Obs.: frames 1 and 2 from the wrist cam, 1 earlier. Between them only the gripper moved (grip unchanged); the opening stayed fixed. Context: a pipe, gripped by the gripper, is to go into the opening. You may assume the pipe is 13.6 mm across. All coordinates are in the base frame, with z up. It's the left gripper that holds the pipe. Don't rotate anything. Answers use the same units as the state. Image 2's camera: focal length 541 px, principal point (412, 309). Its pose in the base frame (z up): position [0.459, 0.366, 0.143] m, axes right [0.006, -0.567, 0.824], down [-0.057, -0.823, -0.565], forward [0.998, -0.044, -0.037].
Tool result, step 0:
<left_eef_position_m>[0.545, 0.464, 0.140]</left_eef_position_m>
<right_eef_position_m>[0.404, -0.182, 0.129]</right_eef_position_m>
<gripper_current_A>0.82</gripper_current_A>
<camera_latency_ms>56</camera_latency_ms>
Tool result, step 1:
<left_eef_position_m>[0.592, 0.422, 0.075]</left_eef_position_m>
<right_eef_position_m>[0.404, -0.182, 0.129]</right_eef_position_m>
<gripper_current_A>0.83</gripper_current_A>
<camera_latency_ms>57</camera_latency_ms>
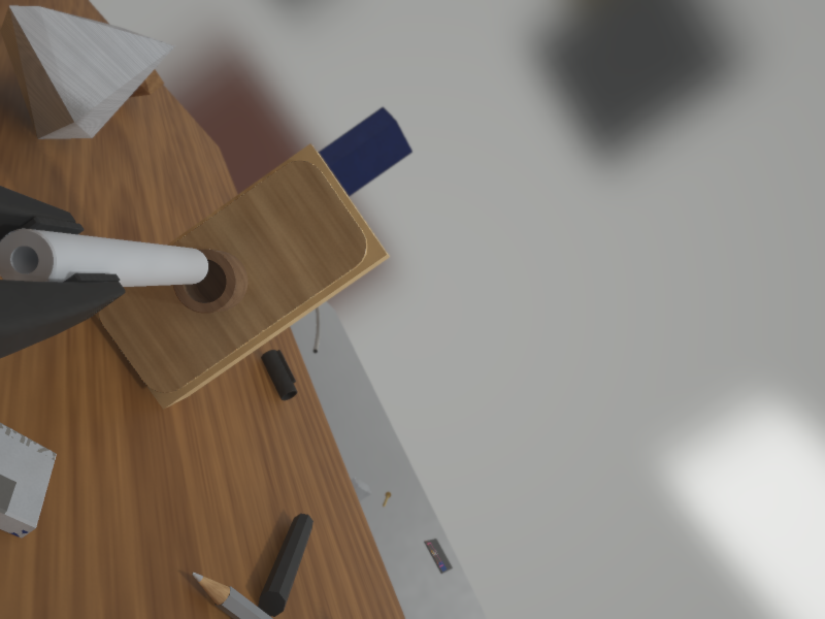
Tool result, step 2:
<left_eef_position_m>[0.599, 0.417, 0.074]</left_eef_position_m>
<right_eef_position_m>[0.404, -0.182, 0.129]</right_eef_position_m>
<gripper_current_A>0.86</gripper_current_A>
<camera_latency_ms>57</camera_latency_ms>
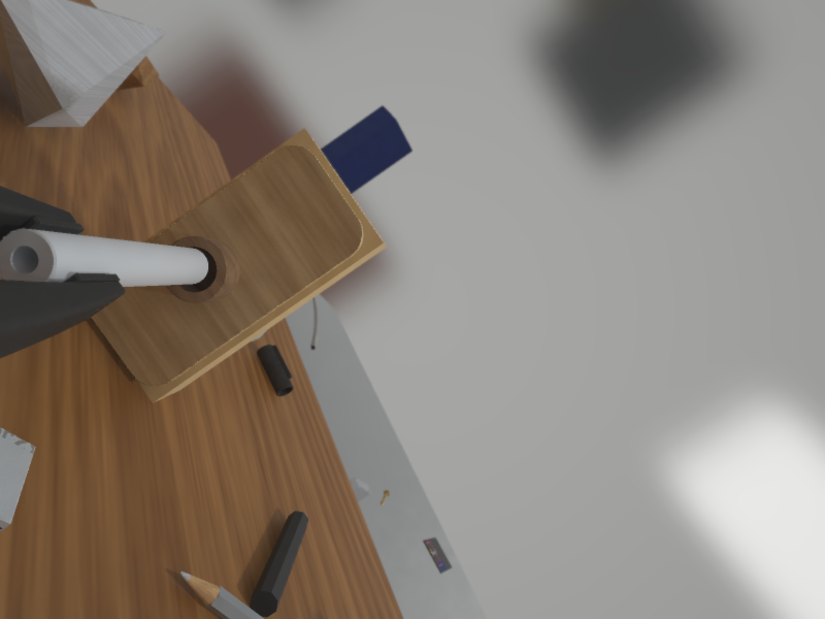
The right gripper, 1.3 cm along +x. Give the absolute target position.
[0.417, -0.182, 0.129]
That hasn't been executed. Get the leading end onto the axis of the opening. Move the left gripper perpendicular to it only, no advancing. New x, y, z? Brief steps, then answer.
Now at [0.599, 0.417, 0.074]
Move by [0.000, -0.002, 0.000]
x: 0.599 + 0.000 = 0.599
y: 0.417 - 0.002 = 0.415
z: 0.074 + 0.000 = 0.074
So: [0.599, 0.415, 0.074]
